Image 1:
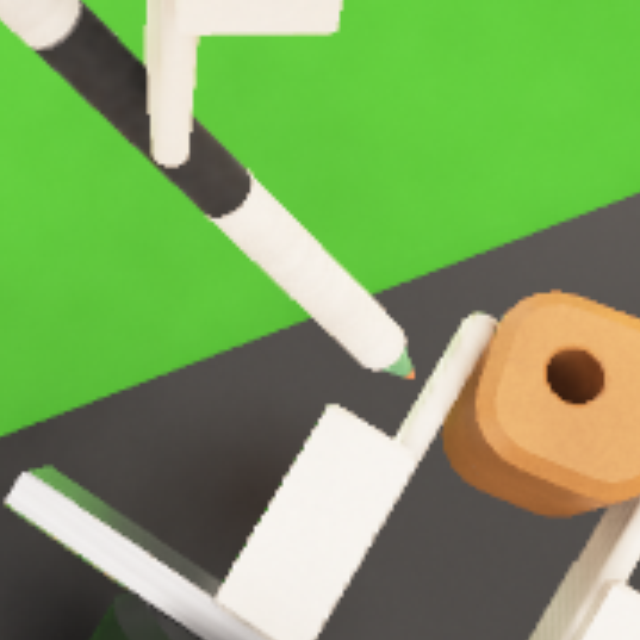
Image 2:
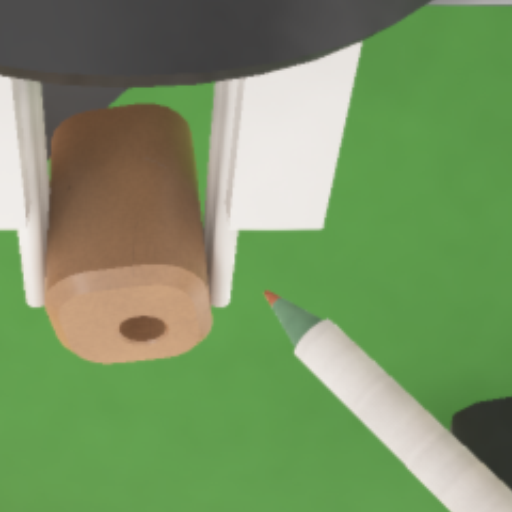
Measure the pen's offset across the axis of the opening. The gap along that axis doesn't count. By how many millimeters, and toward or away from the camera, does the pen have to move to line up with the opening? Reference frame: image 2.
9.9 mm away from the camera.

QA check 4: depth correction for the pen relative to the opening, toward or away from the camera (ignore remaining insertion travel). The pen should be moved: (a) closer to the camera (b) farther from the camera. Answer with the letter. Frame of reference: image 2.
b

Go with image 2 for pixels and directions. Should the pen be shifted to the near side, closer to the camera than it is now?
No

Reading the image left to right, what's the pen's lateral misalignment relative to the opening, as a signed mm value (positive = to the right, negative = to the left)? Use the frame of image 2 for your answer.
+19.7 mm

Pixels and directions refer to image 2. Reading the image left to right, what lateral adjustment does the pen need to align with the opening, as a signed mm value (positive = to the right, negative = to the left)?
-19.7 mm

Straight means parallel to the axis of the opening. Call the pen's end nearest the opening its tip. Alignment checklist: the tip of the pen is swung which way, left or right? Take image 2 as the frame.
left

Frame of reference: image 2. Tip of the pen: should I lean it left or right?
Right.
